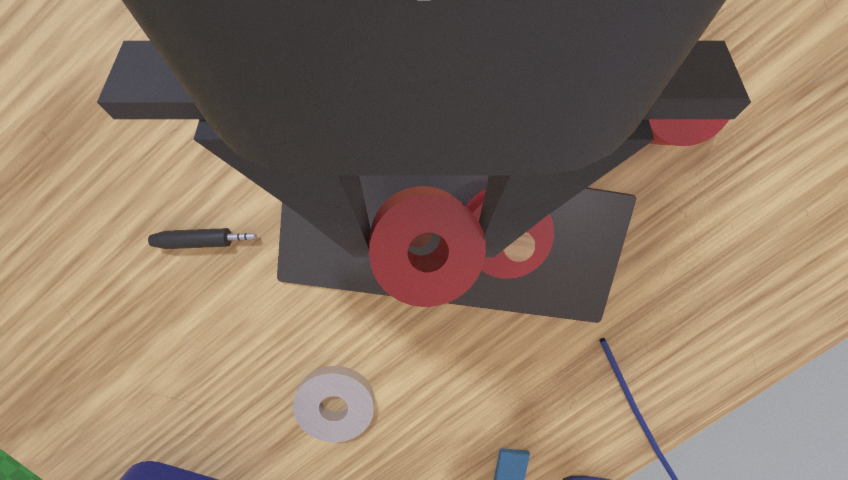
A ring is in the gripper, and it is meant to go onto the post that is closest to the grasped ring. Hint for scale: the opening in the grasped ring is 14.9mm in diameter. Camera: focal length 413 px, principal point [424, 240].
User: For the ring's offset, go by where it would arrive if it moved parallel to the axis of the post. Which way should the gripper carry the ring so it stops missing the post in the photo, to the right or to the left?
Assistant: It should carry it to the left.
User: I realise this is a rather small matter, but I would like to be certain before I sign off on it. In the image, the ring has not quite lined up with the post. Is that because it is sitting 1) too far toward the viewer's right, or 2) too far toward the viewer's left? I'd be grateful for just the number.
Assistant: 1
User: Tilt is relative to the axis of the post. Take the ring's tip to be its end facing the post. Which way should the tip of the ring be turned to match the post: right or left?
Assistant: Right
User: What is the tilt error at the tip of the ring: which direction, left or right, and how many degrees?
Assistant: Left, 4°
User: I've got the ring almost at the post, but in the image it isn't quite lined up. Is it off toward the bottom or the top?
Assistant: bottom
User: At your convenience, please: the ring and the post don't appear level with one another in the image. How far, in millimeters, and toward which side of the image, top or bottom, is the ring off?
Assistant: Toward the bottom, 1 mm
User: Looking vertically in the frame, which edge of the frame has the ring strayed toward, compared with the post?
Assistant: The bottom edge
